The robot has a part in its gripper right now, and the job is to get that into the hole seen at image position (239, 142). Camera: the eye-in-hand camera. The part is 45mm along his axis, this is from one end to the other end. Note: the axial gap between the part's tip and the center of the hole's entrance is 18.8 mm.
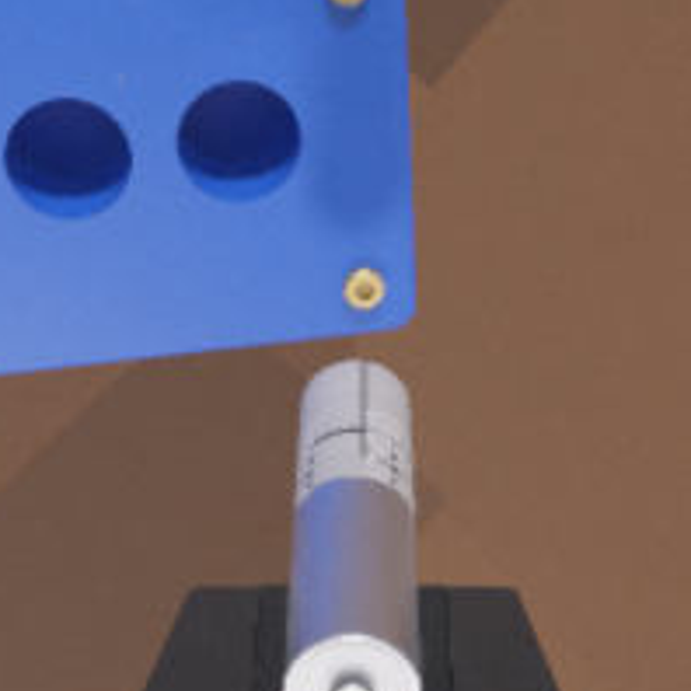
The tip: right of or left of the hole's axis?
Right
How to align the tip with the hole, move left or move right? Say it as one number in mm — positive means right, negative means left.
-4
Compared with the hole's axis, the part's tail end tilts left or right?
Left
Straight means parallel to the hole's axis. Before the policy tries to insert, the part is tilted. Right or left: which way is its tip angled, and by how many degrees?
Right, 9 degrees
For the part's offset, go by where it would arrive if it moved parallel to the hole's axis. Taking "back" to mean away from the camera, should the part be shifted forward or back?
forward
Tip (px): [355, 408]
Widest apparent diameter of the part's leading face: 106 px
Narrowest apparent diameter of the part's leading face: 92 px
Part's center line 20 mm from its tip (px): [354, 522]
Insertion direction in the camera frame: [-0.15, -0.57, 0.80]
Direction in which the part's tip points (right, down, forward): [0.00, -0.58, 0.81]
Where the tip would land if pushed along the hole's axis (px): [329, 321]
